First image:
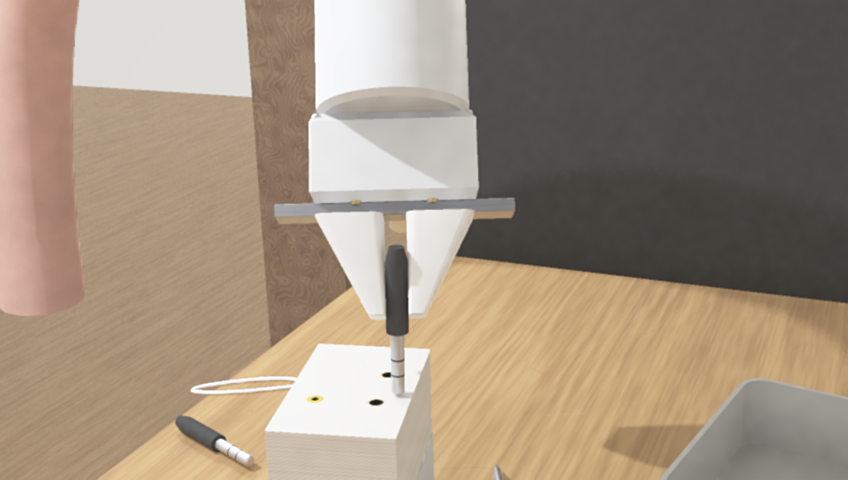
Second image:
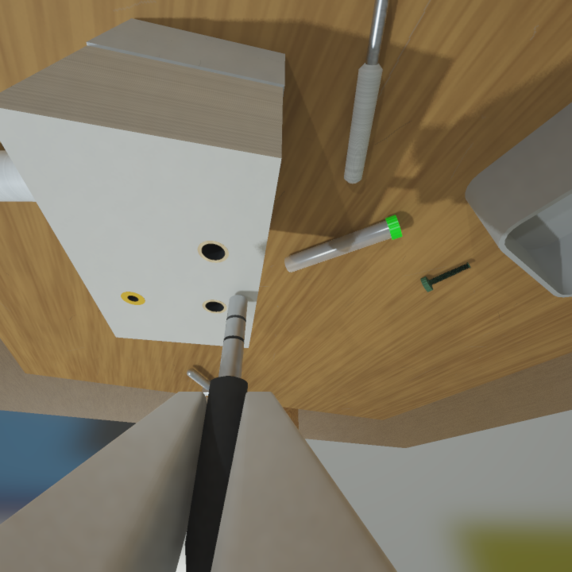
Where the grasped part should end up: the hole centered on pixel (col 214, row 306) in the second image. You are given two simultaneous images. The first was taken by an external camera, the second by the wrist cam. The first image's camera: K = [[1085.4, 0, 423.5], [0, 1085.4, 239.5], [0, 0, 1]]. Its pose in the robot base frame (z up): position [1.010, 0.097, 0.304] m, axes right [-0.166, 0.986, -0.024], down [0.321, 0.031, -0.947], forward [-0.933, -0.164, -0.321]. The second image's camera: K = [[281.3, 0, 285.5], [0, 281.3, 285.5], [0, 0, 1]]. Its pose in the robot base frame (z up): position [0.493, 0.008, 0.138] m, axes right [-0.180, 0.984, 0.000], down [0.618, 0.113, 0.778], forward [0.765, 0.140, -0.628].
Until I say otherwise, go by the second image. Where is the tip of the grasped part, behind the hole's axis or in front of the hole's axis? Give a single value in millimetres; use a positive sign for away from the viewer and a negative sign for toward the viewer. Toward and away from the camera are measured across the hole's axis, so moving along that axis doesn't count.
-8.9

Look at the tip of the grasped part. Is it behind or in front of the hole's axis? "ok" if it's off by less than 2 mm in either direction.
in front

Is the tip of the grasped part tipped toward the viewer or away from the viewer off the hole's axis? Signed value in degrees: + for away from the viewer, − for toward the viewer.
1
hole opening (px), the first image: (376, 402)
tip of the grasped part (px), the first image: (398, 392)
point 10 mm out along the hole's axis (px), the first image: (375, 382)
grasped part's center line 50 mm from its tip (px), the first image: (396, 289)
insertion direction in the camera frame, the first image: [0.02, 0.95, 0.32]
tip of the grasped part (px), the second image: (238, 298)
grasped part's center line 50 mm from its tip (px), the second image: (219, 468)
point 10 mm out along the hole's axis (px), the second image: (210, 330)
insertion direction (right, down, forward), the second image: [0.00, -0.78, 0.63]
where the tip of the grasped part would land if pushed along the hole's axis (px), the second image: (239, 295)
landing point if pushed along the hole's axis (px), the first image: (398, 395)

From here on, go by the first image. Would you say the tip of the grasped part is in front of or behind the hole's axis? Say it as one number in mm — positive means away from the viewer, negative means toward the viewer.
6.3

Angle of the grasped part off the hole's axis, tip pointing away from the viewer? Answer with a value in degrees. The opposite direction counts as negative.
-1
